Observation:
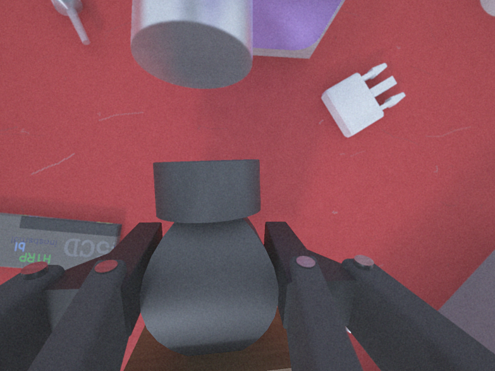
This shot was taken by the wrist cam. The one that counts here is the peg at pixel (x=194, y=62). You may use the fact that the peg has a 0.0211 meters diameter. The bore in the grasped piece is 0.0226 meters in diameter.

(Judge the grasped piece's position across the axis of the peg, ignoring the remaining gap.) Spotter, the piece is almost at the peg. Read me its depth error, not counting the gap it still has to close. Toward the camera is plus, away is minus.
-30 mm

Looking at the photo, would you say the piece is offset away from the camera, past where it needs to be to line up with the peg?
Yes

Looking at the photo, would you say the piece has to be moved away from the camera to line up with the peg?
No

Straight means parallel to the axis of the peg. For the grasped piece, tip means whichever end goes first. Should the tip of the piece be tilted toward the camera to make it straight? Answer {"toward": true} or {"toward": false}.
{"toward": false}

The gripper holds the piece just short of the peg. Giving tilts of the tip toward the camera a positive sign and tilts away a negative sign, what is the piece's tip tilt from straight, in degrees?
+8.6°

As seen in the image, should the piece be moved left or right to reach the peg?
Left

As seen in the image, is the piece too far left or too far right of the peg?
Too far right

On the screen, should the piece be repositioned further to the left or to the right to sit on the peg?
It should be repositioned further to the left.

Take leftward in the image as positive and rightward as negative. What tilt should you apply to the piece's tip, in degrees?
-3.6°

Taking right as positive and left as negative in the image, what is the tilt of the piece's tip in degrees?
-3.6°
